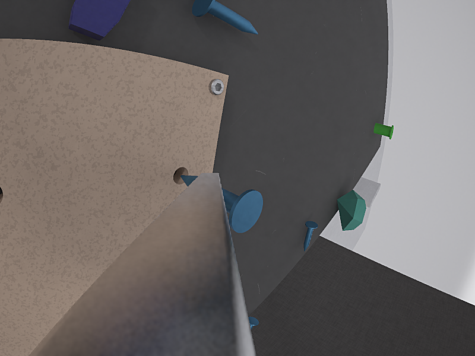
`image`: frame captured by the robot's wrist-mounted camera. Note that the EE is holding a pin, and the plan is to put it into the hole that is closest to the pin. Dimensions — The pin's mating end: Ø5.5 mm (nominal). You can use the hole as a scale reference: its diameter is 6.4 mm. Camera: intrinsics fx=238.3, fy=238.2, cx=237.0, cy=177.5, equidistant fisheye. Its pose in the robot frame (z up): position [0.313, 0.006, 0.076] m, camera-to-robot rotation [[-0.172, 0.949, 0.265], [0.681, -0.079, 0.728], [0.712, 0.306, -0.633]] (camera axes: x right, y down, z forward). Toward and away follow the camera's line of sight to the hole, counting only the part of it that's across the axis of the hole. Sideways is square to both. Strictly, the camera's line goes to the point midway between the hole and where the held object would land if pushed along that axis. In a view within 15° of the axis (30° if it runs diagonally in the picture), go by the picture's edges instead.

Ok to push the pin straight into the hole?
Yes. It's lined up and straight, so guide it straight in.

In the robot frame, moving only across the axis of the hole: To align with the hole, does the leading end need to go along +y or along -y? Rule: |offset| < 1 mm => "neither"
neither

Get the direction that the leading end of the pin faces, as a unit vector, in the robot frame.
[0.00, 0.00, -1.00]

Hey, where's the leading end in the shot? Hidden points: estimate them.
(181, 176)

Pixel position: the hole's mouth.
(180, 175)

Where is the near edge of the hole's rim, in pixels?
(174, 172)

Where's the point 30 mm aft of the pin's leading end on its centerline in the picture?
(244, 210)

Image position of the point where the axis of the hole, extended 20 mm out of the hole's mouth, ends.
(218, 196)

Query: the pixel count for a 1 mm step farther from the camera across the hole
2.2

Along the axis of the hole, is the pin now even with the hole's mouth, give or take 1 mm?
yes

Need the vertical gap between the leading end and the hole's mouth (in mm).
0.4 mm

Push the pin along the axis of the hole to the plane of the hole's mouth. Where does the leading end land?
(180, 175)
